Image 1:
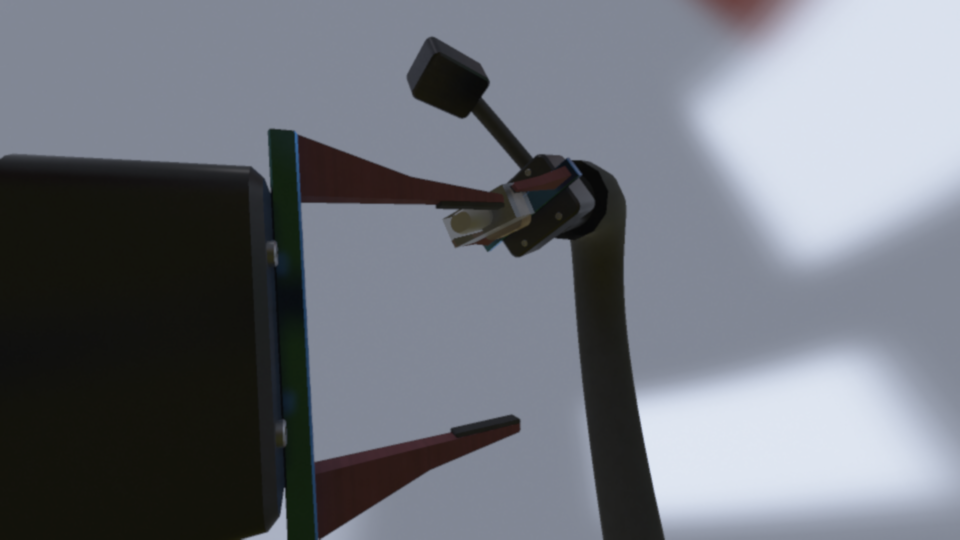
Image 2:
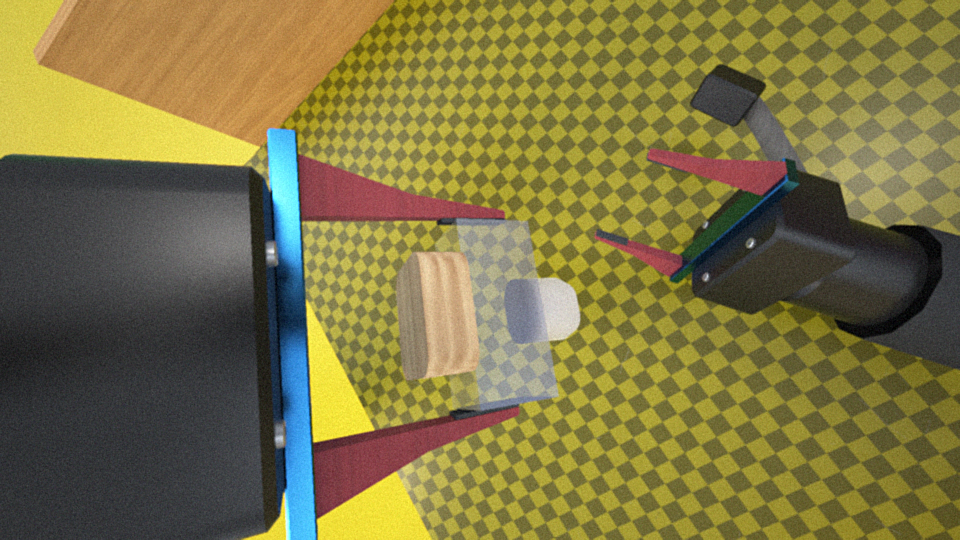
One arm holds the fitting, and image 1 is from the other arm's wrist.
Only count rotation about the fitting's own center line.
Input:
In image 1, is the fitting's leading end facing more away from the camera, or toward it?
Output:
toward
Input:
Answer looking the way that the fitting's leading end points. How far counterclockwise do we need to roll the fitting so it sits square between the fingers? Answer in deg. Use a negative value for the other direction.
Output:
-13
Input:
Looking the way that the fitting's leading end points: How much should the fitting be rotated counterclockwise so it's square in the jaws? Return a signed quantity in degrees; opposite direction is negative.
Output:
-13
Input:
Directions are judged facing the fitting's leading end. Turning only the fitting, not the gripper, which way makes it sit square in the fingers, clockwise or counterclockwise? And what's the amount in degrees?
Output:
counterclockwise, 13°
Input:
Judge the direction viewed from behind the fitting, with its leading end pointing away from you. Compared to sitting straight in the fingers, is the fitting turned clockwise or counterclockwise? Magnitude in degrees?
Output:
counterclockwise, 13°
